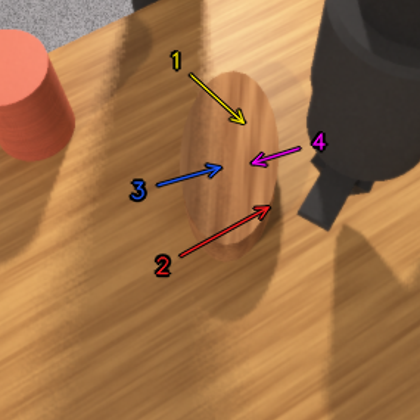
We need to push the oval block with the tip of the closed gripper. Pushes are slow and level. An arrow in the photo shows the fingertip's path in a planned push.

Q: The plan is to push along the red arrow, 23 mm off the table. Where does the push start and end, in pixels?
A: From (180, 255) to (268, 207)

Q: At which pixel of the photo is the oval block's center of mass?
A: (229, 164)

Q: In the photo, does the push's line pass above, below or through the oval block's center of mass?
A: Below it

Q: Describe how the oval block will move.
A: It slides, and turns counterclockwise by about 35° (seen from above).
